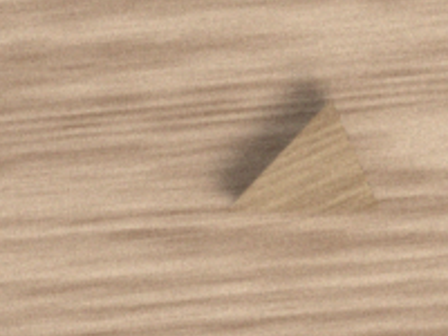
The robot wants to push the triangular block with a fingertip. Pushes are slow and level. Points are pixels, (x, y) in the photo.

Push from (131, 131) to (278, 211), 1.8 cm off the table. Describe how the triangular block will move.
It slides, and turns counterclockwise by about 50° (seen from above).
